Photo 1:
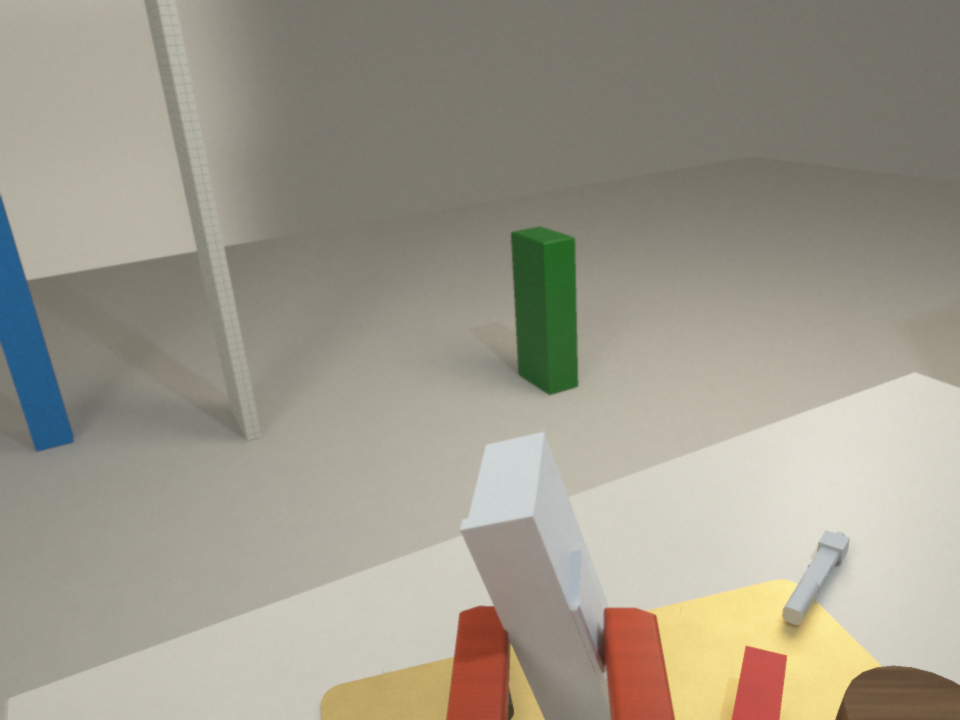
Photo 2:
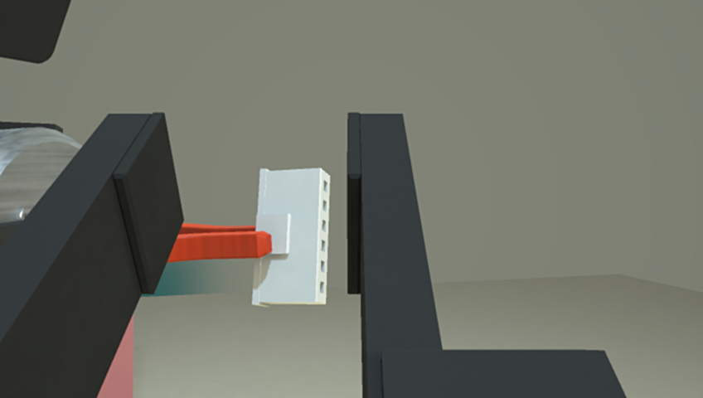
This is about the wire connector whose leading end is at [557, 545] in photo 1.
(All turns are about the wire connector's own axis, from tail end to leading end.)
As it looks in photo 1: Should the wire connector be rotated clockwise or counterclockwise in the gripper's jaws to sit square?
clockwise
